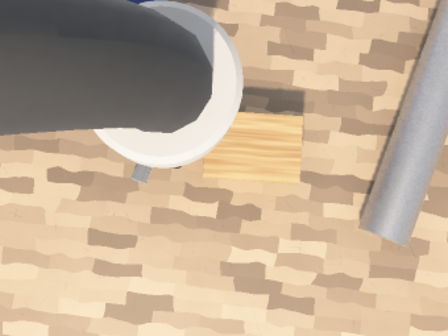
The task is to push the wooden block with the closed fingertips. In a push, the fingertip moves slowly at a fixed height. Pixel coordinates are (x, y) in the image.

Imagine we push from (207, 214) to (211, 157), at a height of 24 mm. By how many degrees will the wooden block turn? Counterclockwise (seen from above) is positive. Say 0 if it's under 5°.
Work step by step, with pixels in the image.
In the image, it goes mostly up.
The center of mass is at (252, 147).
The push's line passes left of the center of mass.
Pushing up, left of the center of mass, turns it clockwise.
Answer: -29
